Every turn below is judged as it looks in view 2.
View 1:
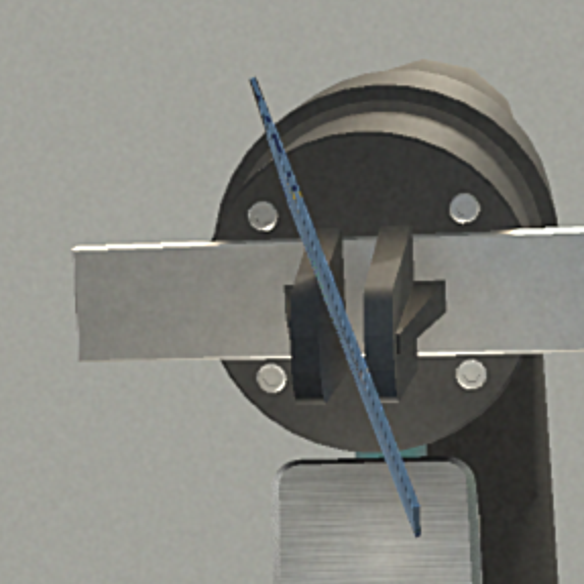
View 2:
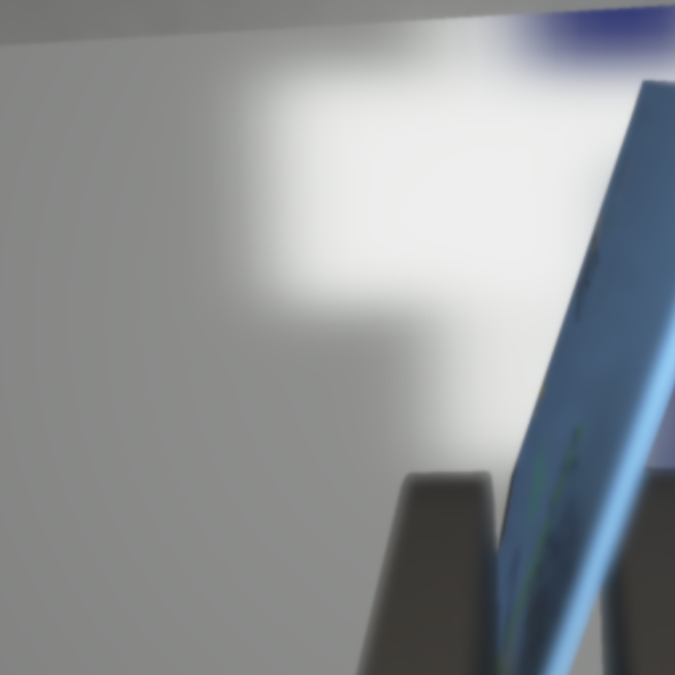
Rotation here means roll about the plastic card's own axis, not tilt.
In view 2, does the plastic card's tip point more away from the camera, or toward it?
Away
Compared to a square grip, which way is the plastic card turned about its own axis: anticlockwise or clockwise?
Clockwise
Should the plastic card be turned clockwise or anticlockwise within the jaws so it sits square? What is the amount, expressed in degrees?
18.7 degrees anticlockwise
